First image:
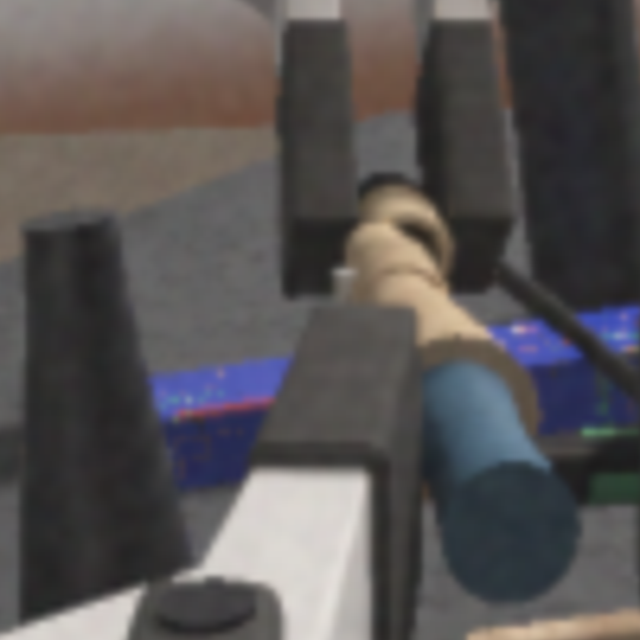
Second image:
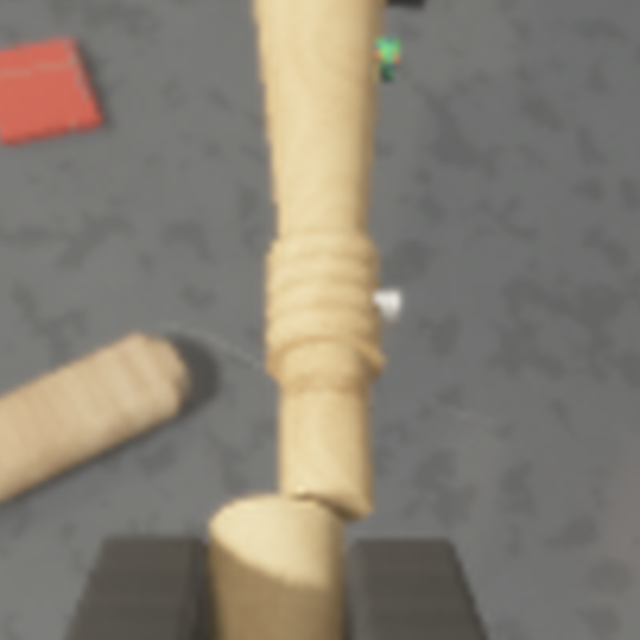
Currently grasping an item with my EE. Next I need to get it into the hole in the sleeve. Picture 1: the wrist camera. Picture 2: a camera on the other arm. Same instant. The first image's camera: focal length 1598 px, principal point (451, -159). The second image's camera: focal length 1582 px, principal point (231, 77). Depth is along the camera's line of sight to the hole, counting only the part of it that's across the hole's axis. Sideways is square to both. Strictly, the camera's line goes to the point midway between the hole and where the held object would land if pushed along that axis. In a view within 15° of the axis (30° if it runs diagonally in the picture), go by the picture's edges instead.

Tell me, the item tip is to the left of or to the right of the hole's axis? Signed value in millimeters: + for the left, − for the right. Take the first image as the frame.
3
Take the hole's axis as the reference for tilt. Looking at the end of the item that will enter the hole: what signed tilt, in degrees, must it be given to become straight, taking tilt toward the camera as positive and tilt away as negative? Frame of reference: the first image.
2°
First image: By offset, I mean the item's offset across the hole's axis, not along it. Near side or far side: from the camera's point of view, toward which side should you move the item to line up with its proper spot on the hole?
Far side
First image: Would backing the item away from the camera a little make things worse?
No
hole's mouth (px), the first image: (408, 257)
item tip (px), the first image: (375, 254)
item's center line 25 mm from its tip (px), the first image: (402, 310)
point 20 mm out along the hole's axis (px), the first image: (433, 308)
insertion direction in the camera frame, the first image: [-0.16, -0.02, 0.99]
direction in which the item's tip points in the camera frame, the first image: [-0.16, 0.02, 0.99]
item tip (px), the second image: (327, 508)
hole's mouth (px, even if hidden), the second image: (277, 524)
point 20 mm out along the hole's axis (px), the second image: (278, 316)
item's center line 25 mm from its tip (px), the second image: (323, 250)
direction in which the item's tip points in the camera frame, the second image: [-0.02, 0.78, -0.63]
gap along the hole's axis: 1 mm
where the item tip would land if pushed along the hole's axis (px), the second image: (327, 520)
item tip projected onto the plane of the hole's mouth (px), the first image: (374, 251)
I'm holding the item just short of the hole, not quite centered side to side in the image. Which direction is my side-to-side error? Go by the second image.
Rightward.
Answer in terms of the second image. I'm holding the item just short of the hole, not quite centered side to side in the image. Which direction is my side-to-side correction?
Leftward.
